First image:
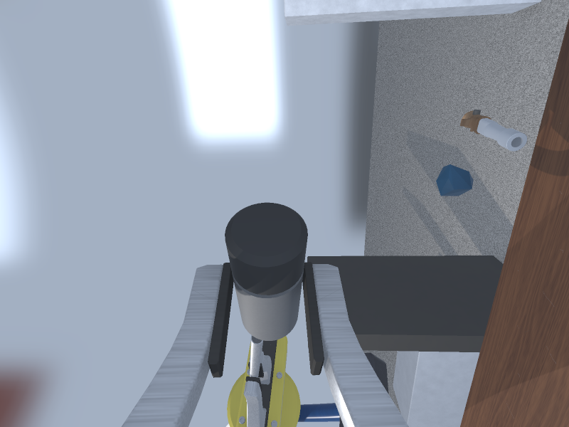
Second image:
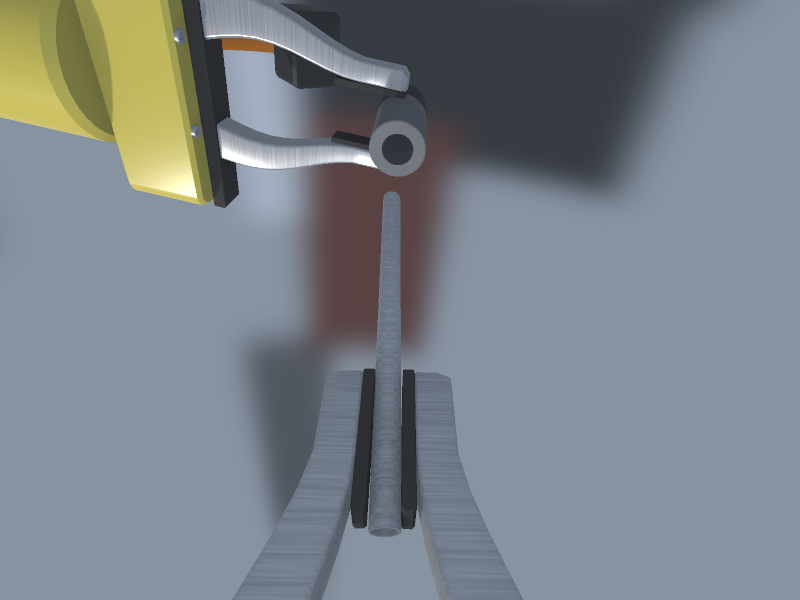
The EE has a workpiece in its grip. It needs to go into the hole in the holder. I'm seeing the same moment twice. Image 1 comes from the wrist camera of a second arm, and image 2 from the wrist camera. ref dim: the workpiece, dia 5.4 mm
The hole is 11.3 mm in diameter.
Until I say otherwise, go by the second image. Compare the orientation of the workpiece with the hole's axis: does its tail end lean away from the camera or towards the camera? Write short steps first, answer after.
If it were straight, the workpiece would be seen about 28° from end-on
It's seen about 33° from end-on
Its tail end leans 33 - 28 = 5° away from the camera, so its tip points towards the camera
So: Away

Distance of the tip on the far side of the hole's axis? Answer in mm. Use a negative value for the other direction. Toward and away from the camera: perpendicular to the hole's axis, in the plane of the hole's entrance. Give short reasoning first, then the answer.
The second image: tip at (391, 198), hole at (397, 149)
The first image: tip at (257, 337), hole at (269, 312)
Let g be the gap along the axis, d the offset away from the second image's camera, and s the offset to the right in the second image
s ≈ 0.4 mm
In the second image it looks 14.8 mm out along the axis: 0.37 g + 0.93 d = 14.8
In the first image it looks 9.8 mm out along the axis: 0.41 g - 0.06 d - 0.91 s = 9.8
Solving: g = 25.6 mm, d = 5.7 mm
So: +5.7

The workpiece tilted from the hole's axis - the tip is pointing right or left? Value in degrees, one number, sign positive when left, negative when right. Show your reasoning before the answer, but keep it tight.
Tip at (391, 198)
50 mm back along its center line: (389, 316)
If it were straight, that would be at (377, 302)
The difference has a component of 13.8 px right
At about 4.29 px/mm, that's 13.8 / 4.29 = 3.2 mm
Its tail end leans asin(3.2 / 50) = 4° that way, so its tip points left
So: +4
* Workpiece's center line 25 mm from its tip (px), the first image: (255, 353)
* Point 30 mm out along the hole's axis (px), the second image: (392, 188)
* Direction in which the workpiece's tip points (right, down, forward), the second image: [-0.01, -0.72, 0.69]
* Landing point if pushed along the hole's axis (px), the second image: (396, 165)
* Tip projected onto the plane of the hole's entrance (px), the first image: (253, 311)

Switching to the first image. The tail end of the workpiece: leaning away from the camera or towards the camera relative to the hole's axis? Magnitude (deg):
4 deg away

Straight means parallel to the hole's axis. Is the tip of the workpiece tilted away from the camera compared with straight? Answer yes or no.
no

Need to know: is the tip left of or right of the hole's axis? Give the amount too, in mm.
5.7 mm left

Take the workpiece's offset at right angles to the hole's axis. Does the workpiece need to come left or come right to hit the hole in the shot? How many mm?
Right, 5.7 mm
